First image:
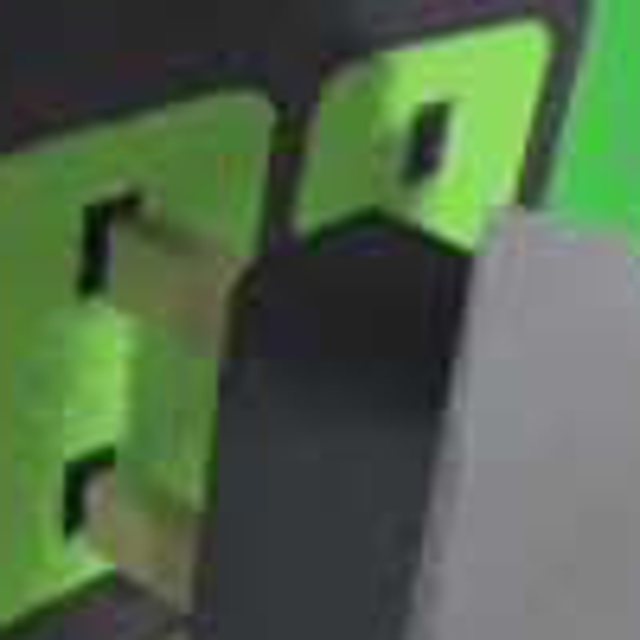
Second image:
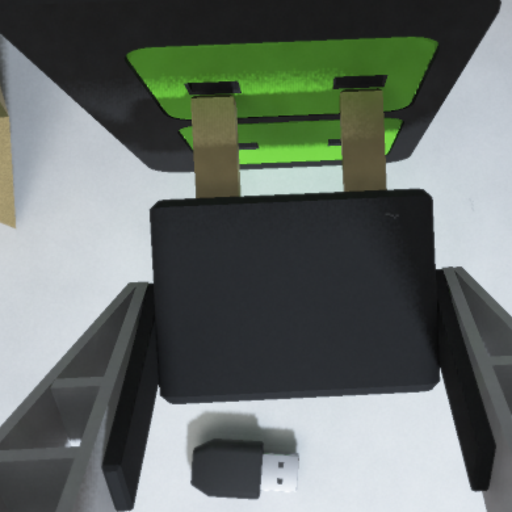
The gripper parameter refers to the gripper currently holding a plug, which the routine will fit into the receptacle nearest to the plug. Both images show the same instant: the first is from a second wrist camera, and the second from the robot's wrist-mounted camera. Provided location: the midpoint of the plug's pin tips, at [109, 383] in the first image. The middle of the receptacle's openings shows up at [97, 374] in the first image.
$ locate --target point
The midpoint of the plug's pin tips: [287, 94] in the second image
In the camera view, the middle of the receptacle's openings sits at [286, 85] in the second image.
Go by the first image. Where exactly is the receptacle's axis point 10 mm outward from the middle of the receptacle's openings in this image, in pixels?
[188, 435]
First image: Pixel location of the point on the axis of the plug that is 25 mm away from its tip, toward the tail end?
[369, 539]
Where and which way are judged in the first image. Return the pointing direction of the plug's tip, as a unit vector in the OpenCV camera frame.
[-0.82, -0.47, 0.32]
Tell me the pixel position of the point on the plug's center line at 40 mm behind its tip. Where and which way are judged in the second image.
[300, 359]
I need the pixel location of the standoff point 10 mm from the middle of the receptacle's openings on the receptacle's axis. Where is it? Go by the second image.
[289, 151]
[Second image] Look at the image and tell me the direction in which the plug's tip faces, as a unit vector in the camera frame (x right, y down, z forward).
[-0.05, -1.00, -0.04]
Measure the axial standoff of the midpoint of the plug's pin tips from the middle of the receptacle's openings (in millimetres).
1.4 mm
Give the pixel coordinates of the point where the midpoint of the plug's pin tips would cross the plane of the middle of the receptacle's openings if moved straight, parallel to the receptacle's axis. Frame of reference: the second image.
[286, 85]
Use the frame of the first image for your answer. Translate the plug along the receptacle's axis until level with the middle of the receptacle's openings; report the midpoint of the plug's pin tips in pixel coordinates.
[97, 375]
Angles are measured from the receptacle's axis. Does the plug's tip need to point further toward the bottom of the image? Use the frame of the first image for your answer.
No
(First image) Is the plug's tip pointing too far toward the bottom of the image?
Yes
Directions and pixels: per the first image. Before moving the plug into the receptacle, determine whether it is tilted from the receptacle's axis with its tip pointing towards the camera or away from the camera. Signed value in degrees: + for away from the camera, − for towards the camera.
-2
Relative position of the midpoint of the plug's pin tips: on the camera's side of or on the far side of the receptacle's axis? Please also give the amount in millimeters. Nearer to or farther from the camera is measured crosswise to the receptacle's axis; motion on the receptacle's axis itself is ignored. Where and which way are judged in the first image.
0.0 mm
